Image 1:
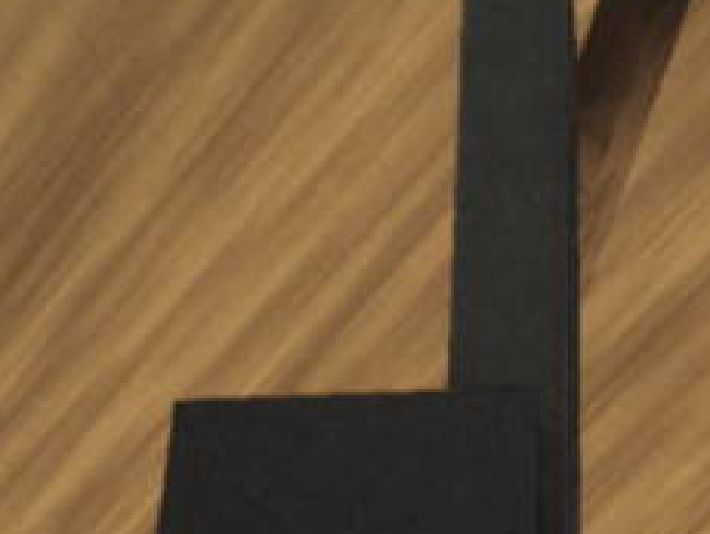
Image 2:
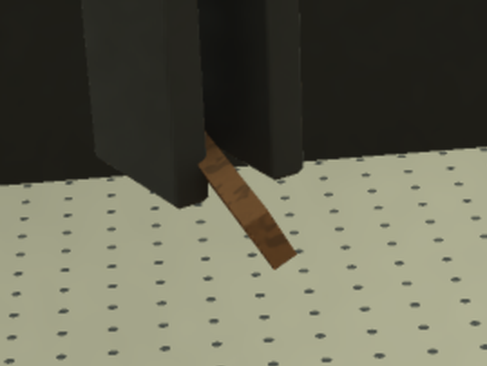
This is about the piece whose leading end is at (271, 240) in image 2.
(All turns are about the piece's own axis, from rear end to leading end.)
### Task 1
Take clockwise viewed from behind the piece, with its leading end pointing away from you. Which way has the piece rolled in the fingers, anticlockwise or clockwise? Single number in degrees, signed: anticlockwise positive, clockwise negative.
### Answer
-28
